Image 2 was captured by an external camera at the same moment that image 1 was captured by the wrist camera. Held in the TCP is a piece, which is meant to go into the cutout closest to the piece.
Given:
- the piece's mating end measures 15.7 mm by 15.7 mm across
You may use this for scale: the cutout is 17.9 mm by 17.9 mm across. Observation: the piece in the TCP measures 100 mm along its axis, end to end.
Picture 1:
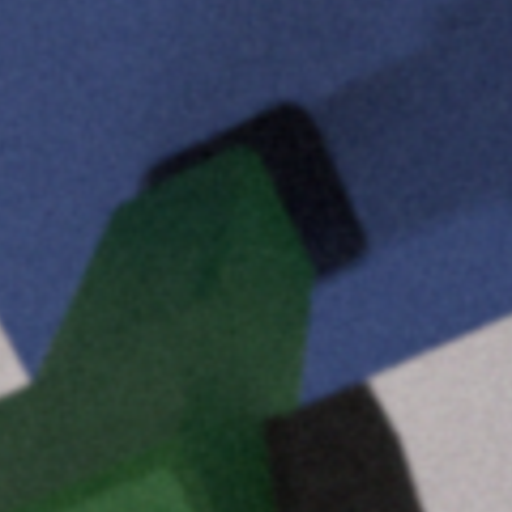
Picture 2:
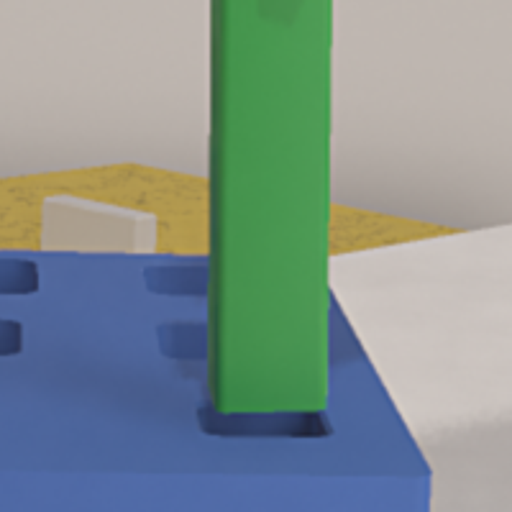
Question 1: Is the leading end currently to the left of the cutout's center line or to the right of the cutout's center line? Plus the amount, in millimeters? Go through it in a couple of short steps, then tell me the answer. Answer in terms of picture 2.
Leading end at [266, 395], cutout at [261, 418]
Gap along the axis ≈ 4.6 mm
Pushed straight in, it lands at [264, 427]
Its miss has a component of 3.1 px right
Scale that way ≈ 7.02 px/mm
Offset = 3.1 / 7.02 = 0.4 mm
Answer: right, 0.4 mm
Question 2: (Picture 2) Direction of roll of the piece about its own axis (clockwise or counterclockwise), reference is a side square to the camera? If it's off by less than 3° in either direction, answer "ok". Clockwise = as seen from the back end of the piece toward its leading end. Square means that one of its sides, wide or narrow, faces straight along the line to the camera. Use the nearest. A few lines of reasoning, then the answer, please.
Across its leading end, its midline runs from [210, 396] to [321, 393]
Square to the camera, that would run from [210, 394] to [321, 395]
So it's rolled about 6° counterclockwise
Answer: counterclockwise
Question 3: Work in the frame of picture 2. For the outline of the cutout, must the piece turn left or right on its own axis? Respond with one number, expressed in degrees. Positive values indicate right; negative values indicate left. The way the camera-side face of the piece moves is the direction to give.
-1
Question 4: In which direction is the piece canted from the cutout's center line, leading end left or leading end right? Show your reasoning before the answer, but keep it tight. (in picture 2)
Leading end at [266, 395]
50 mm back along its center line: [270, 45]
If it were straight, that would be at [284, 44]
The difference has a component of 14.2 px left
At about 7.18 px/mm, that's 14.2 / 7.18 = 2.0 mm
Its back end leans asin(2.0 / 50) = 2° that way, so its leading end points right
Answer: right
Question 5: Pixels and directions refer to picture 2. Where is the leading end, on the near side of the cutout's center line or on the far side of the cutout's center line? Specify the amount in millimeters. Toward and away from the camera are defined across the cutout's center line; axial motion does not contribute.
near side, 4.6 mm
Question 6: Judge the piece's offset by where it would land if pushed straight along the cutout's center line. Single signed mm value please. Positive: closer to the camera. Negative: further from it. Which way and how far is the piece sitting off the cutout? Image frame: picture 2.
4.6
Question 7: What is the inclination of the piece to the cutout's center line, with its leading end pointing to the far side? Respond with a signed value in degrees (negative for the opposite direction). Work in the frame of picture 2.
2
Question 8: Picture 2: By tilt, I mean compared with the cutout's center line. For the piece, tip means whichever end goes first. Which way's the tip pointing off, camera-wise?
Away from the camera.
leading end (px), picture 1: [212, 246]
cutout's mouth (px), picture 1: [255, 214]
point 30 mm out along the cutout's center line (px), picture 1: [254, 304]
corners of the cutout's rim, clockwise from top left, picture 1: [134, 175], [300, 93], [375, 253], [212, 329]
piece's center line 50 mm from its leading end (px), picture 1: [166, 408]
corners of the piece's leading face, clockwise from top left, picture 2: [206, 380], [314, 377], [328, 409], [215, 413]
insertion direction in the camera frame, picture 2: [-0.06, 0.99, 0.08]
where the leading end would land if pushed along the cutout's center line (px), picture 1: [213, 234]
